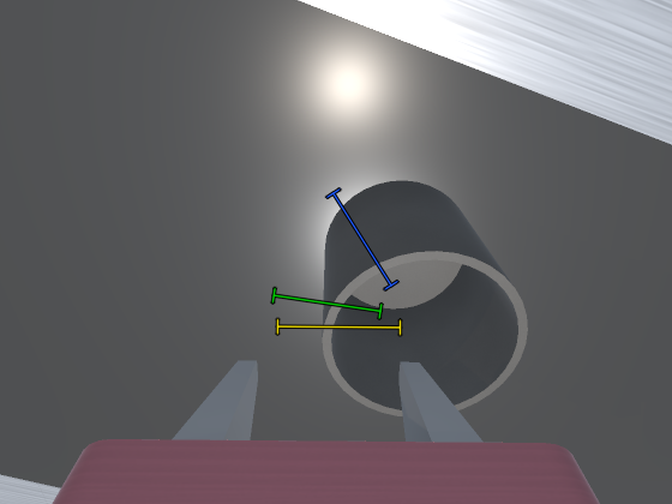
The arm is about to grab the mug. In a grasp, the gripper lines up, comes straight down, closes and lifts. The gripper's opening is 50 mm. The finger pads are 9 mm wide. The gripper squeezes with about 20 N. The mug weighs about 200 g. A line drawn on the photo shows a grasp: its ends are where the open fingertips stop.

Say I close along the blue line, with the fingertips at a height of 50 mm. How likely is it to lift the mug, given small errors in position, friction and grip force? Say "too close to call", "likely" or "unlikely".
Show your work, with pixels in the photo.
Open fingertips: (333, 193) and (391, 285)
Way in: clear.
The fingers overlap it by 30 mm from their tips.
Width at the pads: 8 mm
Once gripped, the pads press on it about 15° from head-on.
Weight: about 200 g
Center of mass: (409, 290), 43 mm horizontally from the middle of where it's gripped
The pads can hold that.
Answer: likely
